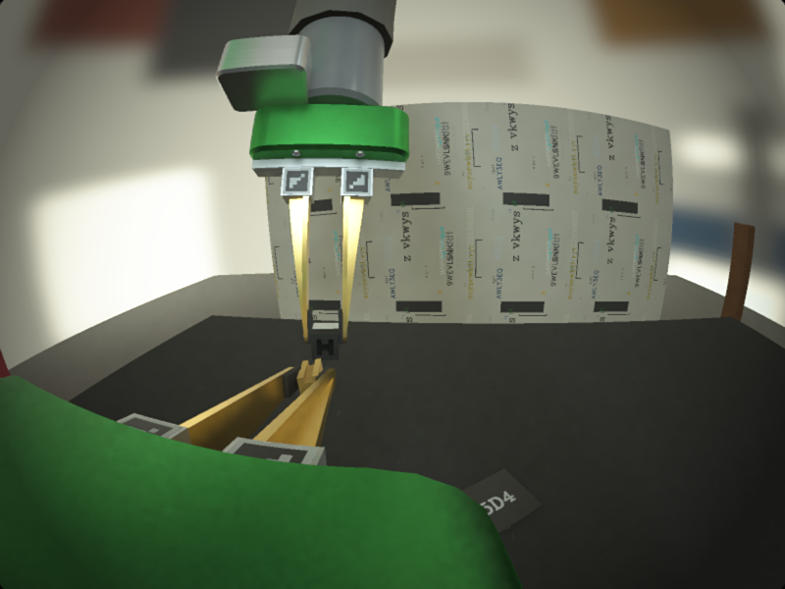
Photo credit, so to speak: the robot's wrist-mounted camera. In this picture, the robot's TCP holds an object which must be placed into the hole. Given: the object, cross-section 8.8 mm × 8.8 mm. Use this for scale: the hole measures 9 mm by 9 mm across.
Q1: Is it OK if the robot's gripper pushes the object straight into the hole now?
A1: Not yet. Swing the object's rear end 6.0° away from the camera, pivoting on its tip. Twist it 8.2° clockwise, as seen from its rear end. Shift the object 4.5 mm right and 6.2 mm toward the camera. Then push it straight in.
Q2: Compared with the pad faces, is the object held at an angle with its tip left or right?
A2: Left
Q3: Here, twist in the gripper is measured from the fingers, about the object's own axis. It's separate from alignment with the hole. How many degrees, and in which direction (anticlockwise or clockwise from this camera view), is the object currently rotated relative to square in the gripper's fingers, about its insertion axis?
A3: 7.4°, anticlockwise
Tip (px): [313, 368]
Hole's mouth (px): [325, 347]
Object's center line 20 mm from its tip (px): [310, 382]
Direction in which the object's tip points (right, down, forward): [-0.19, -0.05, 0.98]
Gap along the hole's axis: 15.8 mm
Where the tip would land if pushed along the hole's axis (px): [315, 356]
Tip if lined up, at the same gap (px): [324, 358]
